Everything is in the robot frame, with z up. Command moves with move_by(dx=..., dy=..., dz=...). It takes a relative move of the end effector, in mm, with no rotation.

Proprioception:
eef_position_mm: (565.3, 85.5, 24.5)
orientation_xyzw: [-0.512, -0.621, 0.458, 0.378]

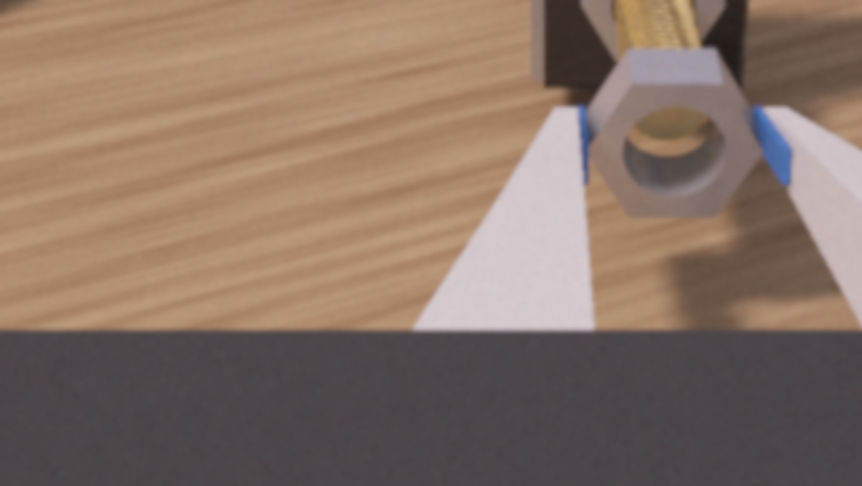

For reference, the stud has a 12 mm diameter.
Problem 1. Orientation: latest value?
[-0.512, -0.621, 0.458, 0.378]
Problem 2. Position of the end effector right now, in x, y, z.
(565.3, 85.5, 24.5)
